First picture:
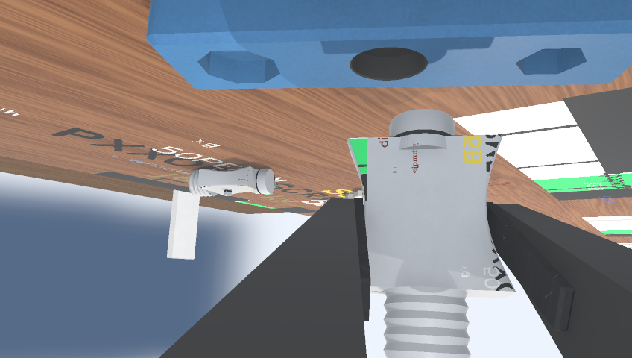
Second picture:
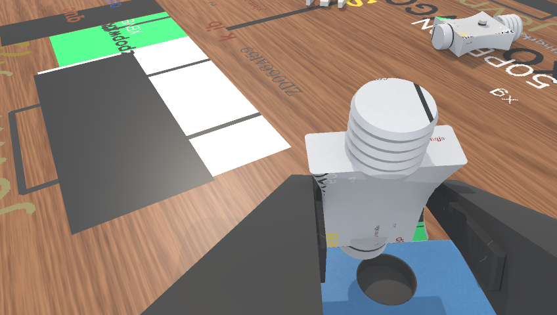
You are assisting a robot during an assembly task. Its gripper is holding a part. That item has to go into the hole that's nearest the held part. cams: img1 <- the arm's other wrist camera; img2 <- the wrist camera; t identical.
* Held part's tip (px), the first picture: (421, 123)
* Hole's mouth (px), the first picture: (388, 65)
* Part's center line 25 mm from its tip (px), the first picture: (423, 224)
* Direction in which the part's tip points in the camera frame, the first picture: [0.05, -0.94, 0.33]
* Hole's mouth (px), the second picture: (386, 278)
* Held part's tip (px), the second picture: (360, 237)
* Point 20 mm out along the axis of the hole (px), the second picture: (397, 237)
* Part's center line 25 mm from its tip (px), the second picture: (373, 187)
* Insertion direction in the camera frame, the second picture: [0.02, 0.75, 0.66]
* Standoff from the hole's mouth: 12 mm
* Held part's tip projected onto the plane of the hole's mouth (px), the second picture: (356, 261)
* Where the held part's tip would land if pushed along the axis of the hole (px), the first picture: (421, 75)
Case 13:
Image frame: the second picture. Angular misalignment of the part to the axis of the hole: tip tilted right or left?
Left
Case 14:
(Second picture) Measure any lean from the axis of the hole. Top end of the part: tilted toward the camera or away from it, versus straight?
Toward
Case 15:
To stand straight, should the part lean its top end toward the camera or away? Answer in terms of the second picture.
away
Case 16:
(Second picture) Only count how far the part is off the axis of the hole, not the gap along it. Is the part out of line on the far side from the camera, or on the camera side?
On the far side from the camera, 3 mm.
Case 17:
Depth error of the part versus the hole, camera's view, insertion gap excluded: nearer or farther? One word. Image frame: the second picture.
farther
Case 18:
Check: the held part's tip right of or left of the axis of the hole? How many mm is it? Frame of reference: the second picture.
10 mm left
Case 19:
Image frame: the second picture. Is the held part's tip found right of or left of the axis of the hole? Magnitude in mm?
10 mm left
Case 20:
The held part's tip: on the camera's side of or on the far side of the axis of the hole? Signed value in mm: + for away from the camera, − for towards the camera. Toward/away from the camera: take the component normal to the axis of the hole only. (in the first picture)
7
